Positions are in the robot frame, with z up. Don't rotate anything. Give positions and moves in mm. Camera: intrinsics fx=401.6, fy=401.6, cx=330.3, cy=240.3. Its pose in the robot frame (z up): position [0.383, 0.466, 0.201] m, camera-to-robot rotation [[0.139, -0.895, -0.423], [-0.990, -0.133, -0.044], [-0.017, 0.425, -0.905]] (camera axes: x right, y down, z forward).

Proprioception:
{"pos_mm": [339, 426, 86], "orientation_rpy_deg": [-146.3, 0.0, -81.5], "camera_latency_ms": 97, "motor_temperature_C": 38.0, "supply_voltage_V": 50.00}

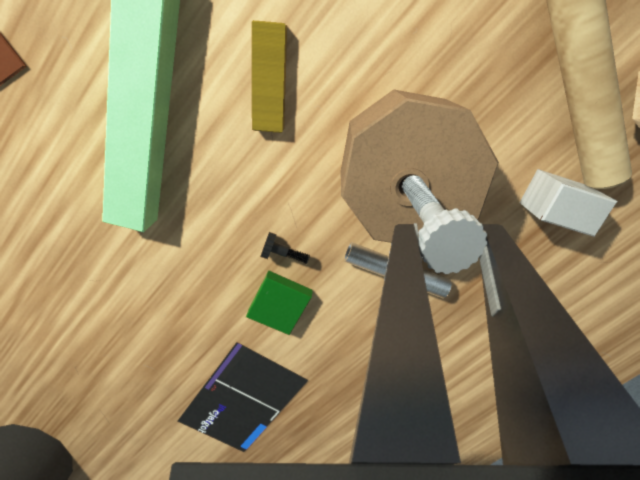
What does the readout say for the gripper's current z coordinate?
86
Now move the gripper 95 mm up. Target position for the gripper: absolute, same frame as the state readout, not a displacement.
[339, 426, 181]
